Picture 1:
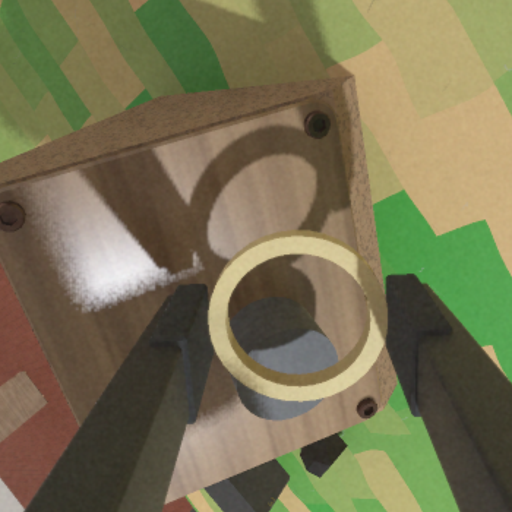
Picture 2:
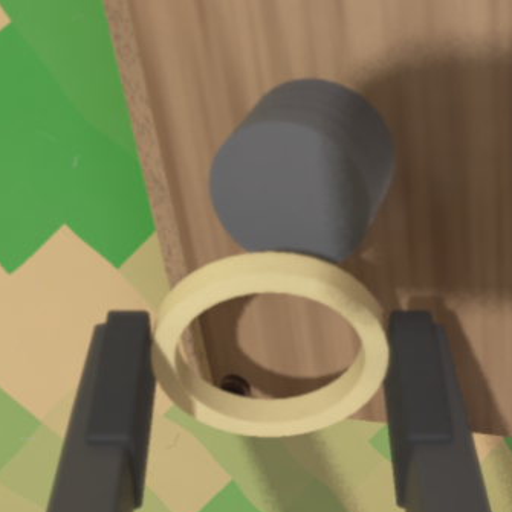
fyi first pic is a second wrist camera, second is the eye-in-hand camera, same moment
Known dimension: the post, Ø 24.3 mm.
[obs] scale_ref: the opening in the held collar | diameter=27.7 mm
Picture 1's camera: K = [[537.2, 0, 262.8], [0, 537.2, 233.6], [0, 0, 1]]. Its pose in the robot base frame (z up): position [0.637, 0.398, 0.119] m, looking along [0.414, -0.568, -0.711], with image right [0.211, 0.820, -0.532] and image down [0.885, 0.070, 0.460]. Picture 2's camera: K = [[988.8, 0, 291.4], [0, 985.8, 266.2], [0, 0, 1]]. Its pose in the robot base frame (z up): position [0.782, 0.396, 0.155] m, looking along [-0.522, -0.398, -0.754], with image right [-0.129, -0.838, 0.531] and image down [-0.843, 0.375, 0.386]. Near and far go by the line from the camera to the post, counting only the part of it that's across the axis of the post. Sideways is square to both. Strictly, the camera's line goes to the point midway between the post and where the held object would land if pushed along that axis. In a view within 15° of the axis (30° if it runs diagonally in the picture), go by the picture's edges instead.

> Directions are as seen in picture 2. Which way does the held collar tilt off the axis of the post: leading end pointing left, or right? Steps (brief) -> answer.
Leading end at (269, 338)
10 mm back along its center line: (269, 388)
If it were straight, that would be at (247, 380)
The difference has a component of 24.2 px right
At about 7.08 px/mm, that's 24.2 / 7.08 = 3.4 mm
Its tail end leans asin(3.4 / 10) = 20° that way, so its leading end points left
Answer: Left
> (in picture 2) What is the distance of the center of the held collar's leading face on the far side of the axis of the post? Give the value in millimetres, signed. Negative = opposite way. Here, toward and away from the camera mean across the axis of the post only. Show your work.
Picture 2: leading end at (269, 338), post at (287, 199)
Picture 1: leading end at (297, 312), post at (289, 375)
Let g be the gap along the axis, d the offset away from picture 2's camera, and s the offset to the right in picture 2
s ≈ 8.1 mm
In picture 2 it looks 18.9 mm out along the axis: 0.57 g + 0.82 d - 0.04 s = 18.9
In picture 1 it looks -9.7 mm out along the axis: 0.65 g - 0.53 d - 0.54 s = -9.7
Solving: g = 7.0 mm, d = 18.6 mm
Answer: 18.6
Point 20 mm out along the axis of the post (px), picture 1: (324, 436)
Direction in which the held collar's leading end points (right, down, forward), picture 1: [0.04, -0.27, 0.96]
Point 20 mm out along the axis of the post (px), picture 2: (239, 275)
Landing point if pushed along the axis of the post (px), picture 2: (284, 312)
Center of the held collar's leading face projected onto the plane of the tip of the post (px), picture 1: (285, 296)
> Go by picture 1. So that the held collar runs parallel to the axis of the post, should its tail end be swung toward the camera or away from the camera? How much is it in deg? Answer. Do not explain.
Away, 14°
